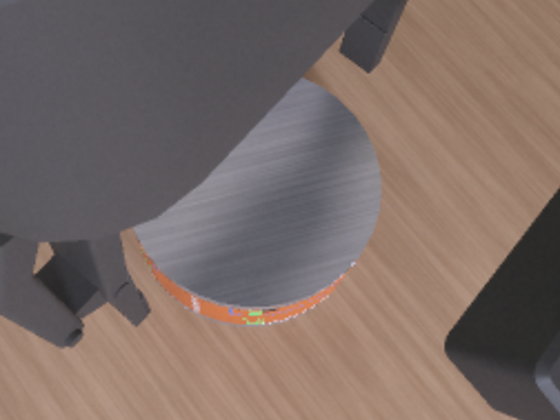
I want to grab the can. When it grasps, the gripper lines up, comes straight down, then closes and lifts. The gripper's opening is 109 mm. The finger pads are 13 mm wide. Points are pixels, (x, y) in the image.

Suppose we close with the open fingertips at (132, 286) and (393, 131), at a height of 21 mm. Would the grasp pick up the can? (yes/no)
yes
